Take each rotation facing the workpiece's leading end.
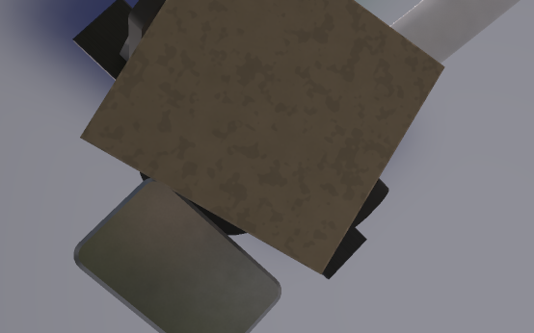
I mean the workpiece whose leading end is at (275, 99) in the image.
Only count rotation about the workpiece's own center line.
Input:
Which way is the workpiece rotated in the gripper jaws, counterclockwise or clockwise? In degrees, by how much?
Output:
13° counterclockwise
